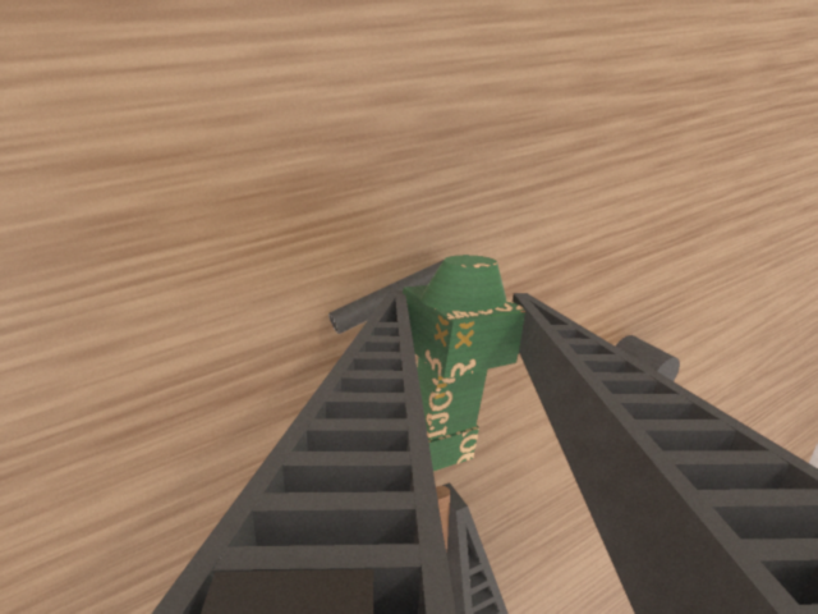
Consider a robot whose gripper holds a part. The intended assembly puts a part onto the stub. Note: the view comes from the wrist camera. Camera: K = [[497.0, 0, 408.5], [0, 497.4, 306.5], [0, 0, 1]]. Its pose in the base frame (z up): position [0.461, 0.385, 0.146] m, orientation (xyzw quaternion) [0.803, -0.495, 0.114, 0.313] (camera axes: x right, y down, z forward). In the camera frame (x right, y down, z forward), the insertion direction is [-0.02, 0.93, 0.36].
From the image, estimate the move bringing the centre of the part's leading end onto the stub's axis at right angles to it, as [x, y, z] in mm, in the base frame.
[-2.1, 4.2, 4.5]

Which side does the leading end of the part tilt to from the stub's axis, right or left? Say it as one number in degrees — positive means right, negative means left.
-6

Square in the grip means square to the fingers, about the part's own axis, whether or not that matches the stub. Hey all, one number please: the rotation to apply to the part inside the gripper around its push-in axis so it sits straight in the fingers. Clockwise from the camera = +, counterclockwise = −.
28°

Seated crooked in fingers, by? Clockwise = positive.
-28°

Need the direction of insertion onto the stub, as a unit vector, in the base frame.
[-0.86, -0.51, 0.07]

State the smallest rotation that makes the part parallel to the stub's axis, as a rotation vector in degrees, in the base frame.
[-1, 3, 5]

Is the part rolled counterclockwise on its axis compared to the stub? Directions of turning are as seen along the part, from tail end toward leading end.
yes

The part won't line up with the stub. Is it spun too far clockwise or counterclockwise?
It's spun 6° too far counterclockwise.

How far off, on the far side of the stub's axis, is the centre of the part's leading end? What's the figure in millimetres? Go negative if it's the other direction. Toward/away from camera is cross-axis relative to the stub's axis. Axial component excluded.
6.4

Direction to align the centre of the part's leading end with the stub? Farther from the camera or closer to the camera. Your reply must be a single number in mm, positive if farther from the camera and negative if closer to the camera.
-6.4

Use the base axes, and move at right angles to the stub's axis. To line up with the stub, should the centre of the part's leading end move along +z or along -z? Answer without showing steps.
+z
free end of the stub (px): [431, 494]
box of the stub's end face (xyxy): [413, 485, 450, 504]
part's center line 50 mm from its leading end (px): [460, 321]
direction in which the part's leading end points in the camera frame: [-0.12, 0.92, 0.37]

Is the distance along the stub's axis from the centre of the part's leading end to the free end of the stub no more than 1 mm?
no
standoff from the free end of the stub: 11.8 mm
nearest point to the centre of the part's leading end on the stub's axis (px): [433, 466]
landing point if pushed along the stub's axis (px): [436, 482]
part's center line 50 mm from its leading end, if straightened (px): [443, 319]
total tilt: 6°
